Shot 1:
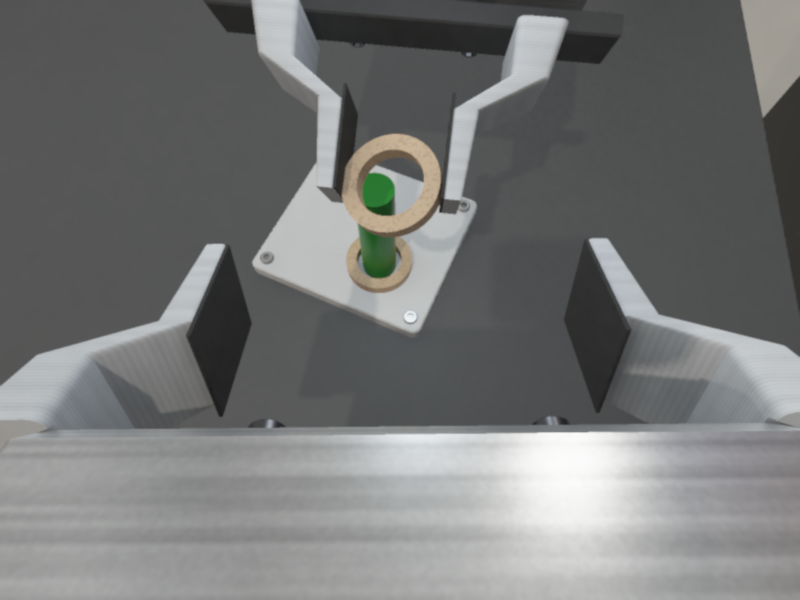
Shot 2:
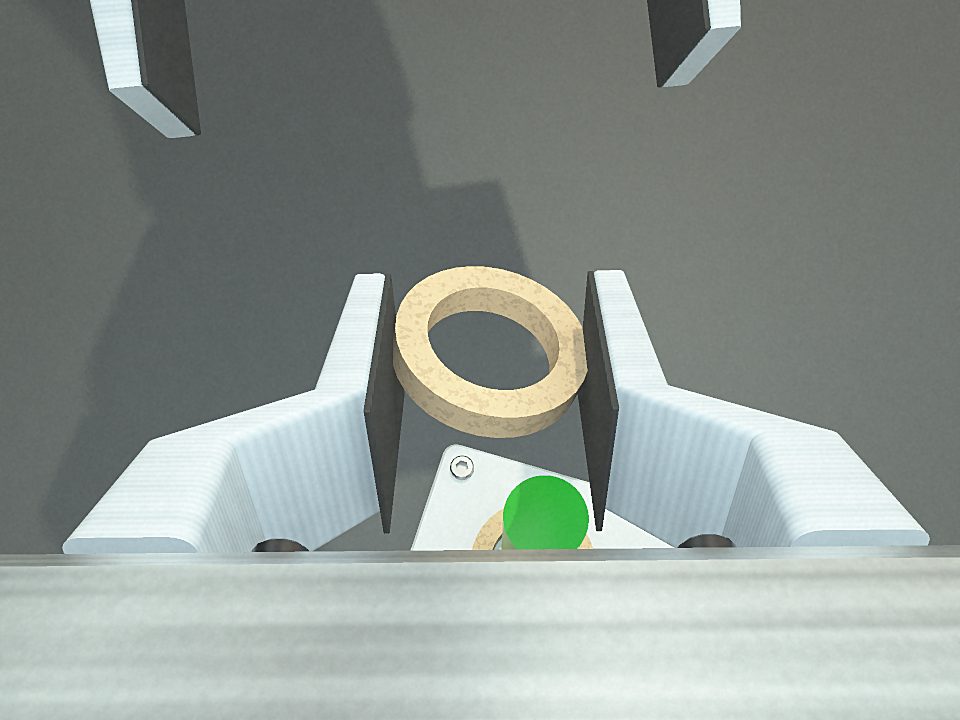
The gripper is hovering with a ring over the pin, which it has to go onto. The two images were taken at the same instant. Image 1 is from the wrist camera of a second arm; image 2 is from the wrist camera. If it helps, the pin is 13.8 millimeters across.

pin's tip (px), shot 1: (374,189)
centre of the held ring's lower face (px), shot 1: (394,189)
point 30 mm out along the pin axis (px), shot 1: (369,123)
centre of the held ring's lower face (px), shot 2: (486,358)
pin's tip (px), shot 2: (545,517)
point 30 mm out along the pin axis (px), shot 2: (560,465)
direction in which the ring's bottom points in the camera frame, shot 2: [-0.20, 0.63, 0.75]
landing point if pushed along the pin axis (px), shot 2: (488,416)
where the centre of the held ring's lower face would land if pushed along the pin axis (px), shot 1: (395,237)
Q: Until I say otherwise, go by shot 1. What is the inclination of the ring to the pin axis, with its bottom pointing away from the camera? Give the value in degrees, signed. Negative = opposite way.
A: 14
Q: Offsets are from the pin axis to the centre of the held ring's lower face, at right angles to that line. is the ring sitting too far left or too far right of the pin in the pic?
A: too far right
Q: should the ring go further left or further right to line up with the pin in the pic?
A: further left
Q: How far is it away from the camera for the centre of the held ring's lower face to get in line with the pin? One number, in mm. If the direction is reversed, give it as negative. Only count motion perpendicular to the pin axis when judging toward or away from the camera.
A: 18.5
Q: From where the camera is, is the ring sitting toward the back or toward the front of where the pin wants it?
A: front
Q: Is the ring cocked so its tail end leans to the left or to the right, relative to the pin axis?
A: left
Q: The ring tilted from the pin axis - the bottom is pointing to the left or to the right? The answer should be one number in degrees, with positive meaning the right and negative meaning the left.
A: 15
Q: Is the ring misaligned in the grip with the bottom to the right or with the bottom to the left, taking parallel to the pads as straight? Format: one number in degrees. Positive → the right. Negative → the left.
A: 13
